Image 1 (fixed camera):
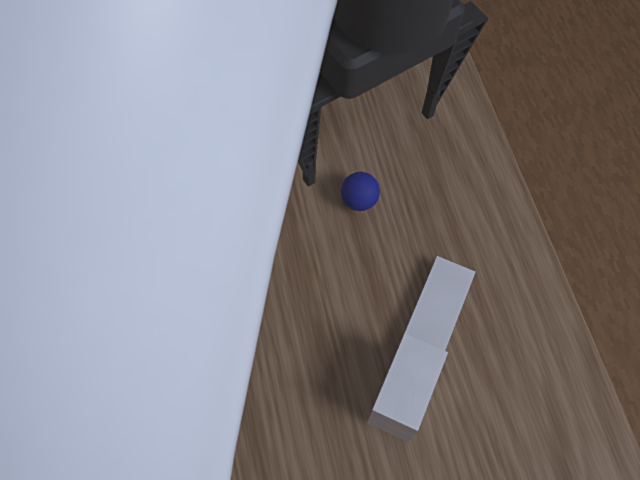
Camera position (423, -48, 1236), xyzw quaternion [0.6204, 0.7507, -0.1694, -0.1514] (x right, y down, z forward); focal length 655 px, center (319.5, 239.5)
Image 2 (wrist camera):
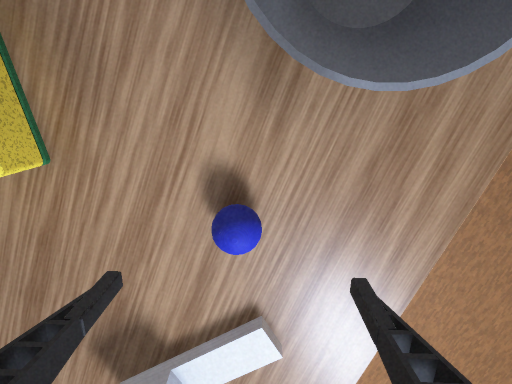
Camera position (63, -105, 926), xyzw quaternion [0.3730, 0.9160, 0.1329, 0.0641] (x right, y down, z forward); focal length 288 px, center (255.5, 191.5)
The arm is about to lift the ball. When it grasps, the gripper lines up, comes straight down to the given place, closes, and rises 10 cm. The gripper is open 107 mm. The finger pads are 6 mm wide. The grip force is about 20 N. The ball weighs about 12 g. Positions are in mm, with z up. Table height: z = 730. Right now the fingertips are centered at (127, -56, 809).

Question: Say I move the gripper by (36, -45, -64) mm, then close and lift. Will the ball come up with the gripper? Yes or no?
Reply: No

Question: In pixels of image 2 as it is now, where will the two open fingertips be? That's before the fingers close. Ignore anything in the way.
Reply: (81, 215) and (238, 218)

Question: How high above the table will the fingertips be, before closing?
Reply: 15 mm
